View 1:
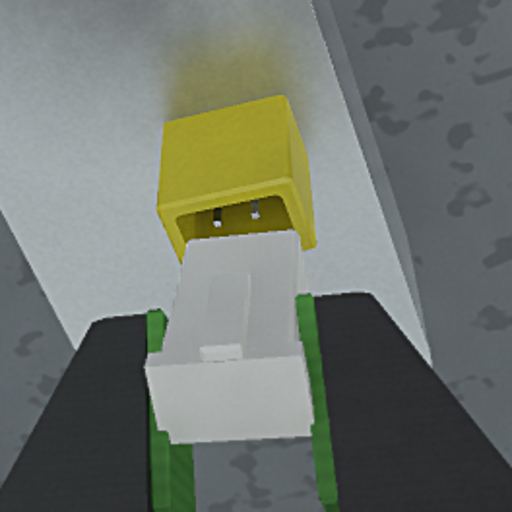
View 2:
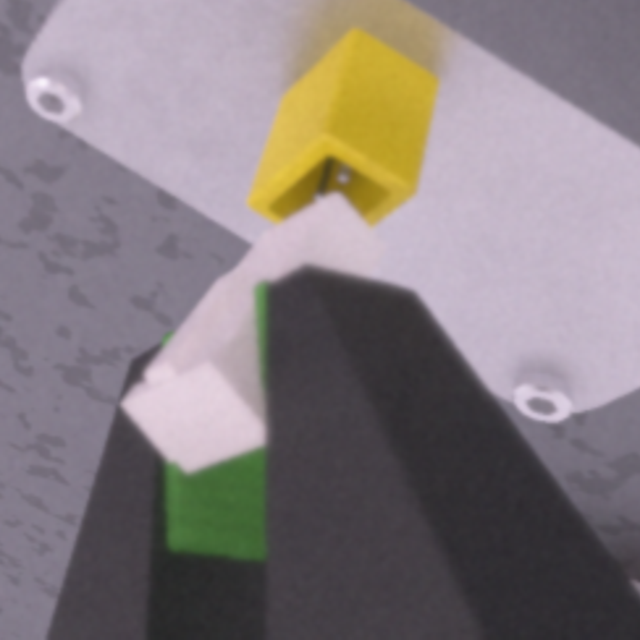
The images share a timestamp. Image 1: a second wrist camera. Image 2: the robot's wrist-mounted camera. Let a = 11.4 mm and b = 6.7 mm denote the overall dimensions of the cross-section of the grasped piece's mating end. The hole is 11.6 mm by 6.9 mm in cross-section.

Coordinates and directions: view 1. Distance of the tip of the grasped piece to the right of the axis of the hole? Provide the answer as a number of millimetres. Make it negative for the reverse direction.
+1
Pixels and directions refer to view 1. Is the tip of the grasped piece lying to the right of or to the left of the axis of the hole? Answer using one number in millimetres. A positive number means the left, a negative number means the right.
-1
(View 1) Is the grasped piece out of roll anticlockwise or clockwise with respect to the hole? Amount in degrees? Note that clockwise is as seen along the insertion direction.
7° clockwise
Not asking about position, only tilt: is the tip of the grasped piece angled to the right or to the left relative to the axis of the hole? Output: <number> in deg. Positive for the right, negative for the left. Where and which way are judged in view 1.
+4
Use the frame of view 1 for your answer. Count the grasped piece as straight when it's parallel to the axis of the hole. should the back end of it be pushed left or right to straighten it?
right
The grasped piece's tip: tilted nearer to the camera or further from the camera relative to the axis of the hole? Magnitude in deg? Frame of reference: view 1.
16° further
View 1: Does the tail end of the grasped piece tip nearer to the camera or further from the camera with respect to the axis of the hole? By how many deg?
16° nearer
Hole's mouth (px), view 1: (236, 229)
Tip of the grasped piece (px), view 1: (247, 263)
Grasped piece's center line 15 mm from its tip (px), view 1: (236, 349)
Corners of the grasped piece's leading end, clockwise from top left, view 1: (185, 239), (297, 227), (309, 289), (198, 298)
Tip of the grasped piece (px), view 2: (324, 240)
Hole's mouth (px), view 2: (327, 201)
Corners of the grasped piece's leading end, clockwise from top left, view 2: (262, 232), (338, 188), (391, 248), (311, 288)
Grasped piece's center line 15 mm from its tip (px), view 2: (241, 355)
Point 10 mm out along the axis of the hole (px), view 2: (302, 290)
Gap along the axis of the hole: 5 mm
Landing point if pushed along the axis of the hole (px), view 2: (335, 198)
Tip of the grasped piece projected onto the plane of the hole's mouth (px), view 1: (246, 229)
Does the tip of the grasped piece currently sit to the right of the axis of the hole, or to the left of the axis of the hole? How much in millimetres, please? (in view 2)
1 mm right
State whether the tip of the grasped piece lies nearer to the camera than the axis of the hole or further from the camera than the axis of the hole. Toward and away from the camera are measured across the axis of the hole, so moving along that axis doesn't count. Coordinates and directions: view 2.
Nearer
